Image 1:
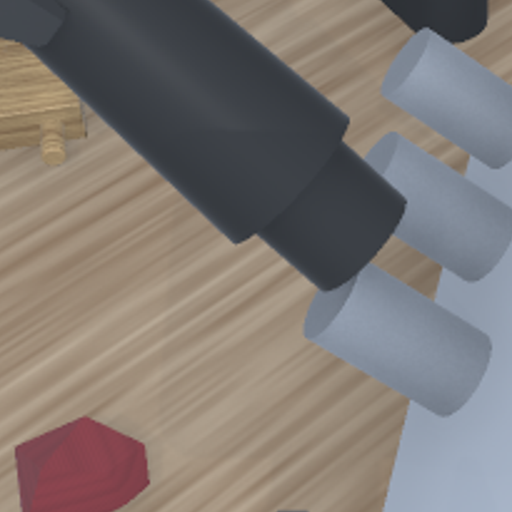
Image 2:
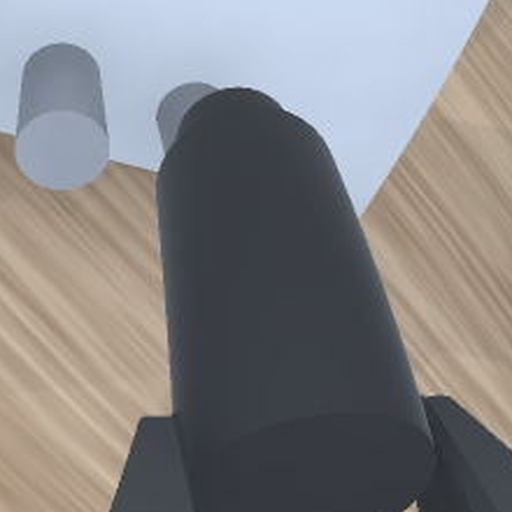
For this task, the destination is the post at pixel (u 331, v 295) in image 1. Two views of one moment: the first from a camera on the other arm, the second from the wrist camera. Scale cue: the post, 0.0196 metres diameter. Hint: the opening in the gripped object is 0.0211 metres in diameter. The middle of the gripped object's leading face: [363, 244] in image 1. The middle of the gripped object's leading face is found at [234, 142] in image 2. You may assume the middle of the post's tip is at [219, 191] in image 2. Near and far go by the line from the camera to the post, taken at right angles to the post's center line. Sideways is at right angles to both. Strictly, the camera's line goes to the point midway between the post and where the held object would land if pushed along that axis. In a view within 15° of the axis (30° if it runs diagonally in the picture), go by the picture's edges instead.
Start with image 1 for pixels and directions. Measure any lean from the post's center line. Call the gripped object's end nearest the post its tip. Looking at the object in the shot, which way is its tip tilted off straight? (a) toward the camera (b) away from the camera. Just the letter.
a
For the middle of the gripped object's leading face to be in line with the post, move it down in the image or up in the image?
down
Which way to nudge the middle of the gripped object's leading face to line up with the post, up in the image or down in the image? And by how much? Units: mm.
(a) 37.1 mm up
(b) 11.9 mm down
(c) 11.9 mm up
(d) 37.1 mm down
b
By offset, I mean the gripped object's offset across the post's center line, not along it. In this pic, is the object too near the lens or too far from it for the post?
Too near
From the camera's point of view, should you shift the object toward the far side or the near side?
The far side
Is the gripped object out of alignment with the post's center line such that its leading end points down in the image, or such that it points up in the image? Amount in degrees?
10° down
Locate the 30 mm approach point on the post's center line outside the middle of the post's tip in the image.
[205, 219]
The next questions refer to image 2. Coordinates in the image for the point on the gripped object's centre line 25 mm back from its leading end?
[251, 207]
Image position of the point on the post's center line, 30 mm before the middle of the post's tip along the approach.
[250, 289]
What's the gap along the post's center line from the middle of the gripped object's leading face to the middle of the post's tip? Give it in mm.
2.7 mm
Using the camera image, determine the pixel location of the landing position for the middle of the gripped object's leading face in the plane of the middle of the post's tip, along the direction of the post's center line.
[231, 135]
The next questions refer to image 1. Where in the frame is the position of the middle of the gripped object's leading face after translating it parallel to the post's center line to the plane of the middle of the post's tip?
[374, 251]
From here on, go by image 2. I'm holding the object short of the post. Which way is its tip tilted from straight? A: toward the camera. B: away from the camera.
B
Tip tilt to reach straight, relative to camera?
9° toward the camera.
